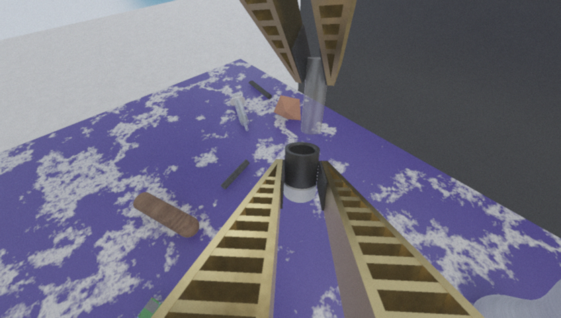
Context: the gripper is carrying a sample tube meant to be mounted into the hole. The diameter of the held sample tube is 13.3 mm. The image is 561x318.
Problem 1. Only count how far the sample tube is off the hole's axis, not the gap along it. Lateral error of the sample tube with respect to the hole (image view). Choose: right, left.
Right
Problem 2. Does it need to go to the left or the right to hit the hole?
left
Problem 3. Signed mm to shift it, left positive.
4 mm
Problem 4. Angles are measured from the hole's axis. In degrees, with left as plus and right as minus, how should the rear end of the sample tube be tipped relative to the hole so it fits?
+2°
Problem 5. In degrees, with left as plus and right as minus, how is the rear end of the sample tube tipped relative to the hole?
-2°
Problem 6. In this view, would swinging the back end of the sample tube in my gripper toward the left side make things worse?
No
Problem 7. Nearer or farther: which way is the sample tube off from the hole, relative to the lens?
Farther
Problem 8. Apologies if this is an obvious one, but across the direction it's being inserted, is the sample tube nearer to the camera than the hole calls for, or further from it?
further
